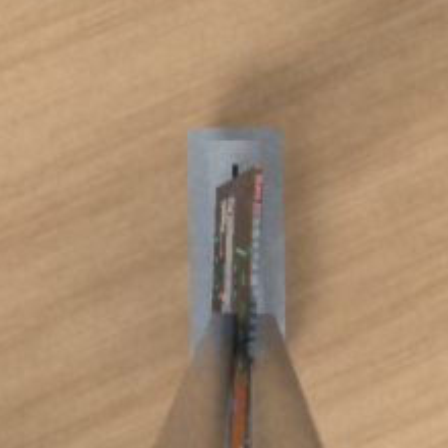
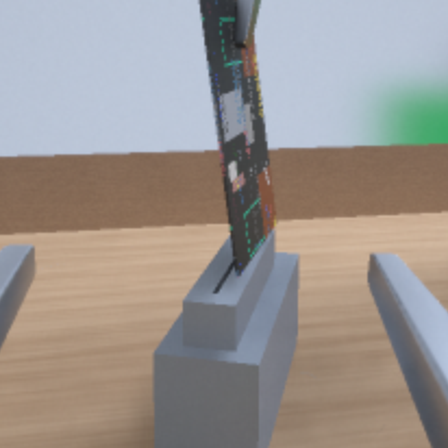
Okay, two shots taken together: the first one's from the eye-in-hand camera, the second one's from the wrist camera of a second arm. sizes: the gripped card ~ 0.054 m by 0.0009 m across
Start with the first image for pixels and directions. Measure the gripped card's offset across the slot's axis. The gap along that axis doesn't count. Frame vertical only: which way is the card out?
Toward the bottom
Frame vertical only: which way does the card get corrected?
Toward the top
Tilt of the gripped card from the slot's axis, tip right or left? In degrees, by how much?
left, 8°
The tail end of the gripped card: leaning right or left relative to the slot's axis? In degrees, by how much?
right, 8°
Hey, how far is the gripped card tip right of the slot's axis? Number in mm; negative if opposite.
-6.4
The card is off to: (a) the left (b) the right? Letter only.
a
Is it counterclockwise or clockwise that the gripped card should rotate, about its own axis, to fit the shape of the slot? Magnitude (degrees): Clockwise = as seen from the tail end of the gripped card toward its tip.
counterclockwise, 3°
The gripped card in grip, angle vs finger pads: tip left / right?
left
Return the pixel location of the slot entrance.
(236, 257)
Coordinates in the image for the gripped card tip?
(214, 282)
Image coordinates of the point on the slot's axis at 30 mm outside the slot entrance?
(232, 265)
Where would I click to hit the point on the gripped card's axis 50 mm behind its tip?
(230, 307)
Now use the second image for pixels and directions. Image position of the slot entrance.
(235, 260)
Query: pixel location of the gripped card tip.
(259, 248)
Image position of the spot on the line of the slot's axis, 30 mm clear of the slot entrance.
(236, 170)
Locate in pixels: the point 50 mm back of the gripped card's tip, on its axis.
(240, 99)
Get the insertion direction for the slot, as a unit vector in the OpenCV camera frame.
[-0.01, 0.99, 0.17]
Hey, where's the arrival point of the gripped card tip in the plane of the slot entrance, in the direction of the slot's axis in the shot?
(258, 254)
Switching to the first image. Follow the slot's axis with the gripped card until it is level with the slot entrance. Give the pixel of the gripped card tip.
(214, 281)
